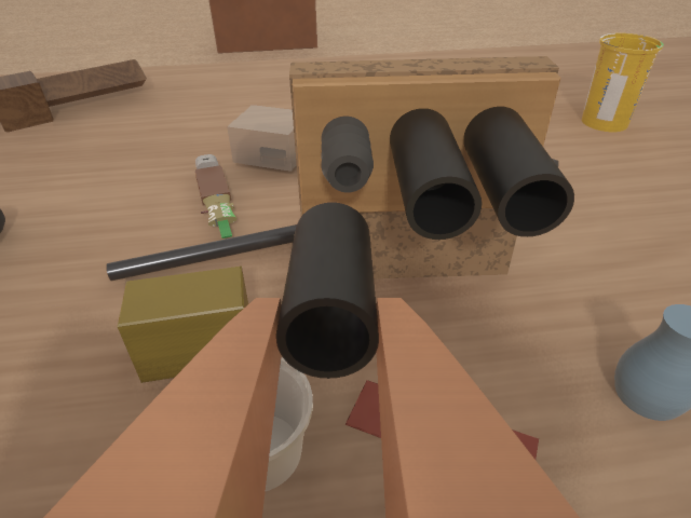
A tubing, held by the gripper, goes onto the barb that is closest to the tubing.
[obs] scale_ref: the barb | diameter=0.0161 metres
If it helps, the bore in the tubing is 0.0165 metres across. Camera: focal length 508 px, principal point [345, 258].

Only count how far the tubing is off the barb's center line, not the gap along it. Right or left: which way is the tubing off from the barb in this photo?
It's off to the left.

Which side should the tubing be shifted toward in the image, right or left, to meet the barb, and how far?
Right, 5 mm

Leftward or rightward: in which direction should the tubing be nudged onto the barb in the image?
Rightward

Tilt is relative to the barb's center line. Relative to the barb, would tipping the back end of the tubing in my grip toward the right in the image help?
Yes

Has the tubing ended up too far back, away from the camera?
Yes

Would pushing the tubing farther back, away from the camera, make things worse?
Yes

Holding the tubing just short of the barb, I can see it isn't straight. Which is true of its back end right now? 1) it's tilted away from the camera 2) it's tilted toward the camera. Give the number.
2

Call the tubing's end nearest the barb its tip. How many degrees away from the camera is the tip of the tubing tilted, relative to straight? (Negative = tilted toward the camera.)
9°

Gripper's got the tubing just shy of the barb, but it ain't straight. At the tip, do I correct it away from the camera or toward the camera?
Toward
